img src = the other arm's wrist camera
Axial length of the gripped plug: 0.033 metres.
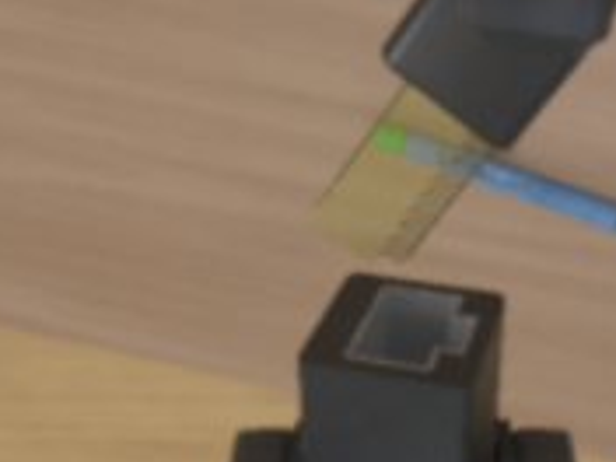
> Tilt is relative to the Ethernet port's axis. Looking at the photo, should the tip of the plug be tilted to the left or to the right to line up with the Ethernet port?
To the right.
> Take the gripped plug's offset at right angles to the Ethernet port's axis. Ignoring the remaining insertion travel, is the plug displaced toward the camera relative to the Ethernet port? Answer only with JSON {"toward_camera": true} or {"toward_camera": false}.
{"toward_camera": false}
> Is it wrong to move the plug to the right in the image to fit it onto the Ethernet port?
No
